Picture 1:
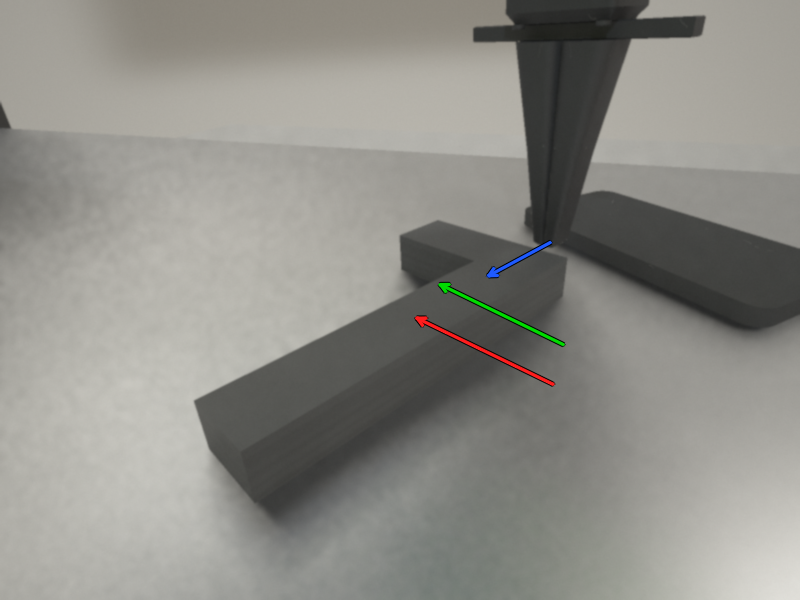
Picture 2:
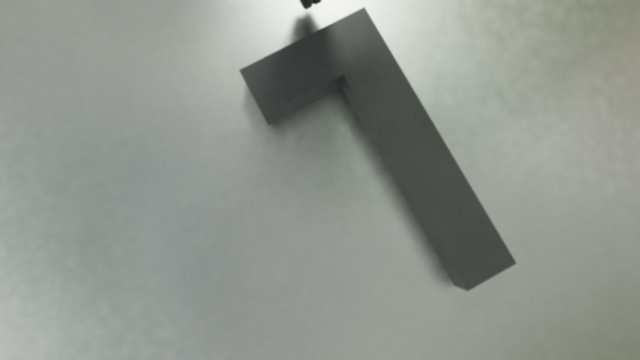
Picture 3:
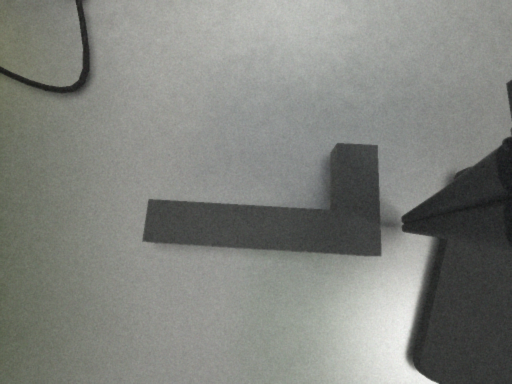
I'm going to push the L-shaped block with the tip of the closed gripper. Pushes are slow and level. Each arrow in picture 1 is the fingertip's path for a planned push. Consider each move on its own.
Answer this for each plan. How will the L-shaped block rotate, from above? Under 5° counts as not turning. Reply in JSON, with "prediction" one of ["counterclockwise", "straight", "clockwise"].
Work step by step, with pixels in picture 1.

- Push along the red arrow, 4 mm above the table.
Center of mass: (429, 313)
Path: (552, 384) to (417, 318)
The line of the push goes through the center of mass.
That leaves almost no lever to turn it.
Answer: {"prediction": "straight"}

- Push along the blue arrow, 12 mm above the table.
Center of mass: (429, 313)
Path: (550, 242) to (488, 275)
Looking along the push, its line passes 1 mm left of the center of mass.
That leaves almost no lever to turn it.
Answer: {"prediction": "straight"}
